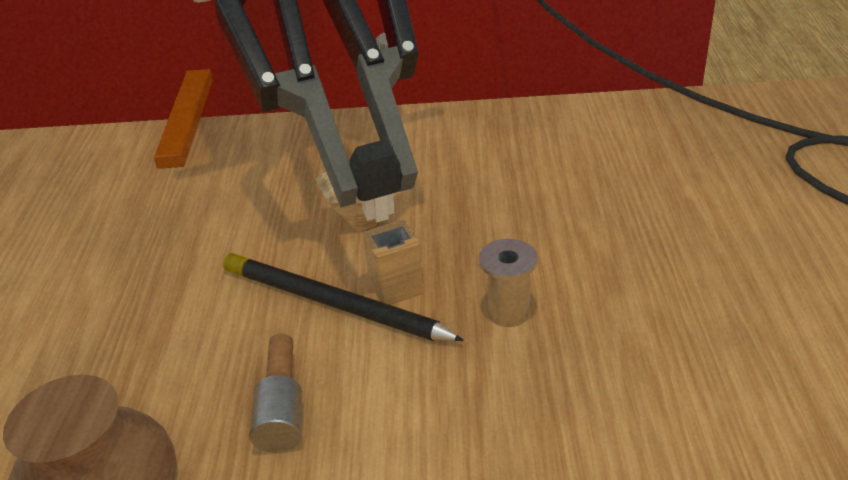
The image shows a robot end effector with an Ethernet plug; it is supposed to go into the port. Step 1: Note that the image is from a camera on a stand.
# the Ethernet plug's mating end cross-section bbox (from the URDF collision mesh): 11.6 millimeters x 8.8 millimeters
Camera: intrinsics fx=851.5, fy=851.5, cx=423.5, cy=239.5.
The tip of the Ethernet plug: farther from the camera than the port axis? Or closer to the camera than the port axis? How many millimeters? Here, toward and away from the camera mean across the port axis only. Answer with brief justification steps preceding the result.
Leading end at (378, 211), port at (390, 237)
Gap along the axis ≈ 14.3 mm
Pushed straight in, it lands at (381, 238)
Its miss has a component of 0.5 px closer to the camera
Scale that way ≈ 1.47 px/mm
Offset = 0.5 / 1.47 = 0.3 mm
So: closer, 0.3 mm
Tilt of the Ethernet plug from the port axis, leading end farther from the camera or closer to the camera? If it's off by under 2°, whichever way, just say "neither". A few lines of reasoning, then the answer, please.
If it were straight, the Ethernet plug would be seen about 54° from end-on
It's seen about 41° from end-on
Its upper end leans 54 - 41 = 13° closer to the camera, so its leading end points farther from the camera
So: farther
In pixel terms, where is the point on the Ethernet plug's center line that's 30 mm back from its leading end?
(374, 159)
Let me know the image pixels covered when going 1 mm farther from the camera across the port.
1.5
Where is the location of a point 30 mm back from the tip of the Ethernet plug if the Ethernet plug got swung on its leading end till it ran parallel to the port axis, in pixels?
(370, 149)
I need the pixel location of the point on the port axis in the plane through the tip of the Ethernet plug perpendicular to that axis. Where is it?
(387, 210)
